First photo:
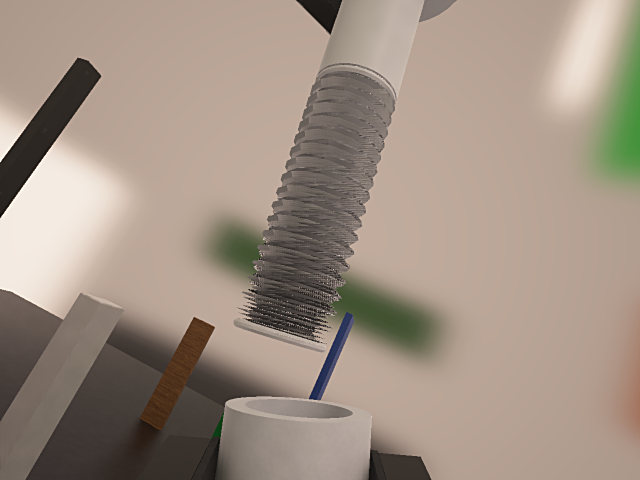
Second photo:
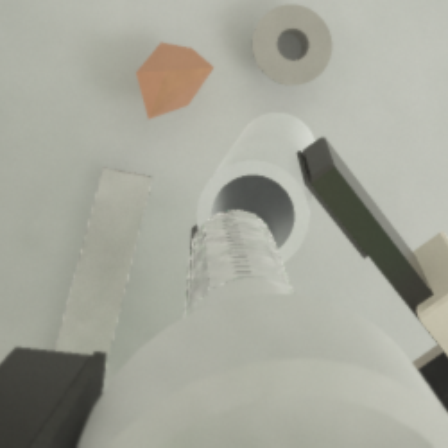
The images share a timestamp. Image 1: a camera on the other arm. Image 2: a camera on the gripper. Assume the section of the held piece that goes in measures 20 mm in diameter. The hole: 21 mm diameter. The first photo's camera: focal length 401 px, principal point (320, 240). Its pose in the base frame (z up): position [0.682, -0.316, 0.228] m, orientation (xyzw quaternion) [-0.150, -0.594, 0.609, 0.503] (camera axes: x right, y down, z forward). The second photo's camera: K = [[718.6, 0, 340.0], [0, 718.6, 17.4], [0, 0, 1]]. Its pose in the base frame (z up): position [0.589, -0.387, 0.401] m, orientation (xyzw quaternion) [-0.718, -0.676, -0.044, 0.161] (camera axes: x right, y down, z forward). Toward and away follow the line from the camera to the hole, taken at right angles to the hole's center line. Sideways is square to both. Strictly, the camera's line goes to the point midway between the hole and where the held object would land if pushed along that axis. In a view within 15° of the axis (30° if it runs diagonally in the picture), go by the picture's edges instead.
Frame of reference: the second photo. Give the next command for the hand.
Swing the held piece's back end 7° to the left and 9° further from the camera, pivoting on its tip. Shift the held piece 1.5 mm to the right and 5.3 mm nearer to the camera. Then slide it straight in.
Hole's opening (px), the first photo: (298, 407)
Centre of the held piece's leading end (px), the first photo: (278, 339)
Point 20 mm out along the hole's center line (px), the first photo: (308, 304)
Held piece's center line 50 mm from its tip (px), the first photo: (346, 122)
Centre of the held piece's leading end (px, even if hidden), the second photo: (232, 251)
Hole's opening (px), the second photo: (252, 216)
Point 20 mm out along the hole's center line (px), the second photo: (242, 243)
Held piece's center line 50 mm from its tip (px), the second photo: (242, 325)
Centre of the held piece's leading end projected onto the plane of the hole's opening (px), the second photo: (239, 233)
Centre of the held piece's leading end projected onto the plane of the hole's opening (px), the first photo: (271, 406)
